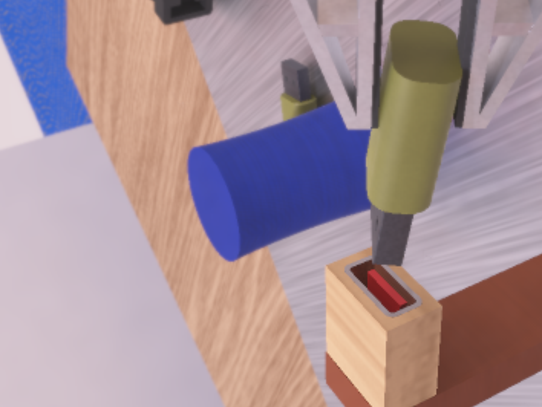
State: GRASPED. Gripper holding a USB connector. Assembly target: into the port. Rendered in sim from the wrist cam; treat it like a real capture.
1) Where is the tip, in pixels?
[385, 236]
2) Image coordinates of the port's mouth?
[382, 285]
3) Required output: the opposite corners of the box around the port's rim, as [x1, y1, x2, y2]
[348, 258, 418, 314]
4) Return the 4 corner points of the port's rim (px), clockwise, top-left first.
[348, 268], [374, 258], [418, 302], [391, 314]
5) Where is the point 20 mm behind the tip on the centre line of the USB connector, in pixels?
[406, 140]
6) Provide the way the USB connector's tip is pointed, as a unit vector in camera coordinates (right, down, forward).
[-0.11, 0.78, 0.62]
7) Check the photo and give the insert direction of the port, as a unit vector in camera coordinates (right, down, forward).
[0.01, 0.87, 0.50]
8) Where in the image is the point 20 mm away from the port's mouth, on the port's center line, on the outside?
[384, 185]
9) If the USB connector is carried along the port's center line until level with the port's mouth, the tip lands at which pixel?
[383, 297]
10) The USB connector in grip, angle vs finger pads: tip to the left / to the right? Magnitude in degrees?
7 deg left
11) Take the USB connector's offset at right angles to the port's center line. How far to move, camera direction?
2.8 mm away from the camera.
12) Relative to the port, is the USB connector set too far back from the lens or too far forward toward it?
Too far forward toward the lens, 2.8 mm.
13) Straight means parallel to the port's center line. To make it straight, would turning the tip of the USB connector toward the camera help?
Yes
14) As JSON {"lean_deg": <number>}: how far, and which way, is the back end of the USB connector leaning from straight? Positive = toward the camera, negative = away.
{"lean_deg": 8}
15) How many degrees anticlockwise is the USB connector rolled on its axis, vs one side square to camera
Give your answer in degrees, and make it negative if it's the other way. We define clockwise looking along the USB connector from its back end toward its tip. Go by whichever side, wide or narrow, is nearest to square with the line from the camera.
+11
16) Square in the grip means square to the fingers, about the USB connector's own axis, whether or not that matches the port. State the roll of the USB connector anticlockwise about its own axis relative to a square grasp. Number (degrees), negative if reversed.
-1
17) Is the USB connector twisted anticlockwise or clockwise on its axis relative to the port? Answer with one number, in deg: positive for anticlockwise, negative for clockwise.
-31
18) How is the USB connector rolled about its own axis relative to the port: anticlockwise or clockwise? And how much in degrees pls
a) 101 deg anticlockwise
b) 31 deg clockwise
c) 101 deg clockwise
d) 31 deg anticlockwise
b
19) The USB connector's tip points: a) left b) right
a
